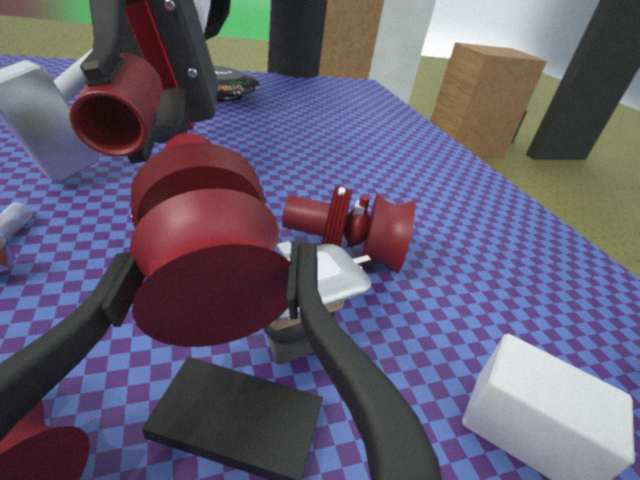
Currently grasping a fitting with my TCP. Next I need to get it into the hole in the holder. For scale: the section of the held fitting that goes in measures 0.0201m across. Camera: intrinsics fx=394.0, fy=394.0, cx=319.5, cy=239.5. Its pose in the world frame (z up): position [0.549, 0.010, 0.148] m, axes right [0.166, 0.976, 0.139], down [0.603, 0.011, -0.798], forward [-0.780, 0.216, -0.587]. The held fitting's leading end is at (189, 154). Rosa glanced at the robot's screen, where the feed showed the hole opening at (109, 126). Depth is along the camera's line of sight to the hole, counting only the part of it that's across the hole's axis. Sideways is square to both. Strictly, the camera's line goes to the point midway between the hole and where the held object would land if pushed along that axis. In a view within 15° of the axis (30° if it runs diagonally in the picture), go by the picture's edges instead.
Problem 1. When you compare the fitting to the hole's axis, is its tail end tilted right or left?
right

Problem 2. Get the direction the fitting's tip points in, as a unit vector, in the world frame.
[-0.97, -0.19, 0.13]

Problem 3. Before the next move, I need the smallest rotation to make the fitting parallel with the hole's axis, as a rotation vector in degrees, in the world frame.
[-1, -3, -11]

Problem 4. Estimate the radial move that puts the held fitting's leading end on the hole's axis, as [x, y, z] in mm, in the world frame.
[0.7, -27.5, 8.7]

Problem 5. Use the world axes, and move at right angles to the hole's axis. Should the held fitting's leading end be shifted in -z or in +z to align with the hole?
+z

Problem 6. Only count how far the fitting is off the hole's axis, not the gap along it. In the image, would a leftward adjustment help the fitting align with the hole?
Yes

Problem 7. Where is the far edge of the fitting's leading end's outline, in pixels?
(182, 174)

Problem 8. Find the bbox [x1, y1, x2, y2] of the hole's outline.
[76, 97, 140, 151]

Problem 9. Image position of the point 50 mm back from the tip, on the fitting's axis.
(209, 245)

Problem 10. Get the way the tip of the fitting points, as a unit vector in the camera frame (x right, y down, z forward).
[-0.33, -0.70, 0.64]

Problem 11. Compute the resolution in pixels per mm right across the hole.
3.2

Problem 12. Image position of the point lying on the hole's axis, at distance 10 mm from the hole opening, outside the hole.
(102, 139)

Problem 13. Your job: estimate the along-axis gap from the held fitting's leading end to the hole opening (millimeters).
2.1 mm

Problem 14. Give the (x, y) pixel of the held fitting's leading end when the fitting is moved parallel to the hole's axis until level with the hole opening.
(190, 152)

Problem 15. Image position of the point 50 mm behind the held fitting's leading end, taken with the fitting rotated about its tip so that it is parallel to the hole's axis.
(175, 241)
